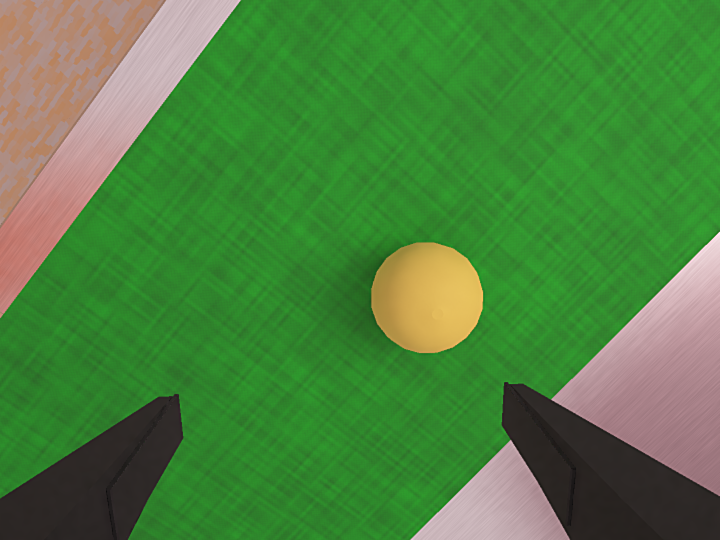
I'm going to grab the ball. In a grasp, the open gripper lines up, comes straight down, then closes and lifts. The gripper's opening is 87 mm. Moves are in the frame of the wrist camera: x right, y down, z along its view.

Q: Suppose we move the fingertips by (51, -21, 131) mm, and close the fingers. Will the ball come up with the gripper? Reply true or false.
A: true
